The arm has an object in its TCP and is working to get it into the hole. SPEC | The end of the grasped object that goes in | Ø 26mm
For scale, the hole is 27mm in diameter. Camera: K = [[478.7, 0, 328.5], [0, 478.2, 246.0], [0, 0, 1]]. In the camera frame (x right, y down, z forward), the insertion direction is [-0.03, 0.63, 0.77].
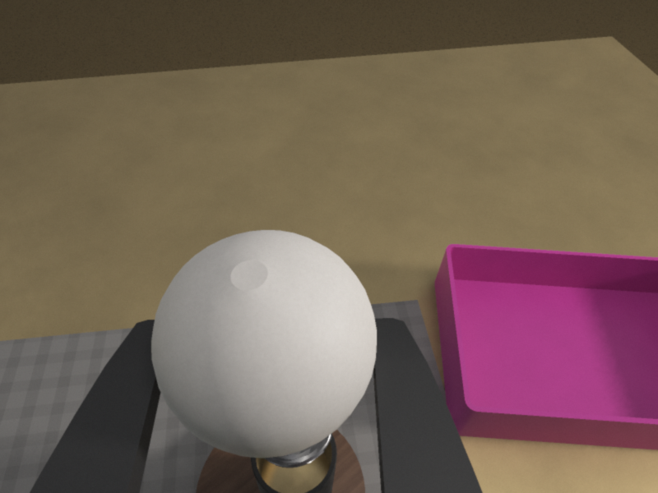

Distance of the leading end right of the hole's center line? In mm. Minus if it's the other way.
0
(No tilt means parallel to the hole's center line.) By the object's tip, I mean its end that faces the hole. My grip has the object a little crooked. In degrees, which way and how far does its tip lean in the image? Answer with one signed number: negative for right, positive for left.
-4°
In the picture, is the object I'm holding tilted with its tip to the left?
No
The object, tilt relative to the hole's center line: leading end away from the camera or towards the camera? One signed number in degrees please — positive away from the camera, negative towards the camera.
-1
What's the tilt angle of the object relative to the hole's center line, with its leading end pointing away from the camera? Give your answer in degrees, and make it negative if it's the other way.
-1
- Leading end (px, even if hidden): [292, 426]
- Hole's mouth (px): [294, 453]
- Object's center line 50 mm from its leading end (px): [271, 351]
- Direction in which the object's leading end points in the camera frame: [0.04, 0.64, 0.77]
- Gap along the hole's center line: 27 mm
